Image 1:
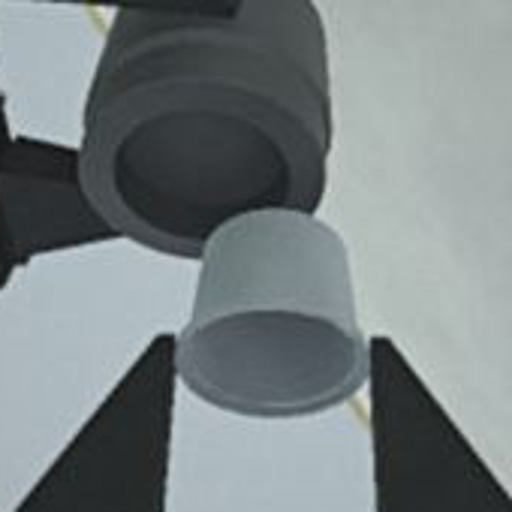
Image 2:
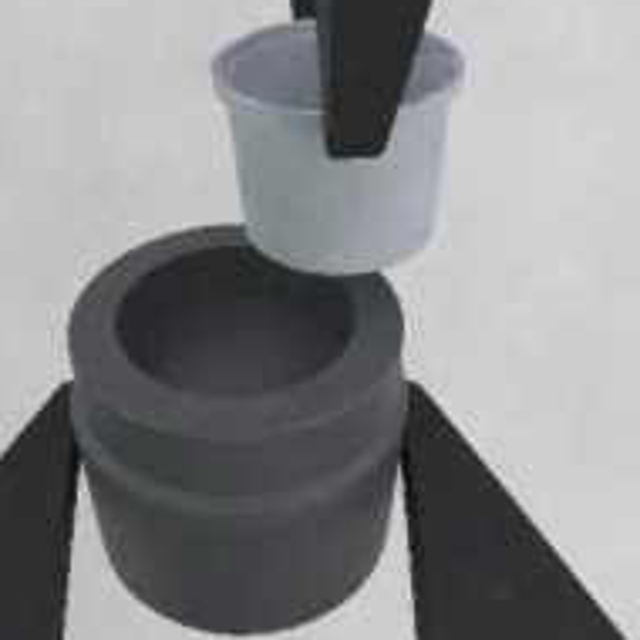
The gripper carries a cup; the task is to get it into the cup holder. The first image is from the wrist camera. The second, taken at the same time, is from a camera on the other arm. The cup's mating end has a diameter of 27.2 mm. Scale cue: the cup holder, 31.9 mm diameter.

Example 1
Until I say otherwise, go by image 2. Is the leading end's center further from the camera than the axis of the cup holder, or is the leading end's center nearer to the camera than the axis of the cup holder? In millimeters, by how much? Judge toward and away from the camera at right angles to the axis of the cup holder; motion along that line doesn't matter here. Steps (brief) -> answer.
Image 2: leading end at (340, 217), cup holder at (235, 313)
Image 1: leading end at (275, 262), cup holder at (200, 180)
Let g be the gap along the axis, d the offset away from image 2's camera, and s the offset to the right in image 2
s ≈ 14.3 mm
In image 2 it looks 12.8 mm out along the axis: 0.78 g + 0.62 d - 0.05 s = 12.8
In image 1 it looks 15.7 mm across the axis (right is positive): 1.0 d + 0.07 s = 15.7
Solving: g = 5.6 mm, d = 14.7 mm
Answer: further, 14.7 mm
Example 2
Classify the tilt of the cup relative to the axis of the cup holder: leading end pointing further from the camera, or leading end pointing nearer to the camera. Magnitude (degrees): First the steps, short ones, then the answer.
If it were straight, the cup would be seen about 58° from end-on
It's seen about 57° from end-on
Its rear end leans 58 - 57 = 1° nearer to the camera, so its leading end points further from the camera
Answer: further, 1 degree
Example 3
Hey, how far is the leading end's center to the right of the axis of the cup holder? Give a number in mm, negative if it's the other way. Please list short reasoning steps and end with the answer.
Leading end at (340, 217), cup holder at (235, 313)
Gap along the axis ≈ 5.6 mm
Pushed straight in, it lands at (338, 249)
Its miss has a component of 103.7 px to the right
Scale that way ≈ 7.23 px/mm
Offset = 103.7 / 7.23 = 14.3 mm
Answer: +14.3
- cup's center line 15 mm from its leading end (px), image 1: (273, 325)
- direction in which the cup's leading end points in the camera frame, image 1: [0.02, -0.68, 0.73]
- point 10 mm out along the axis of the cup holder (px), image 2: (232, 250)
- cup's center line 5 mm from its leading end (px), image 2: (339, 187)
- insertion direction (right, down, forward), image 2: [0.03, 0.81, 0.58]
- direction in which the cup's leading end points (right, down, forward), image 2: [0.07, 0.80, 0.59]
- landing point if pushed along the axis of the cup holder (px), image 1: (276, 240)
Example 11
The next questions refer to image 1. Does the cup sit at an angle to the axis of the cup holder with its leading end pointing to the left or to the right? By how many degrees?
right, 1 degree
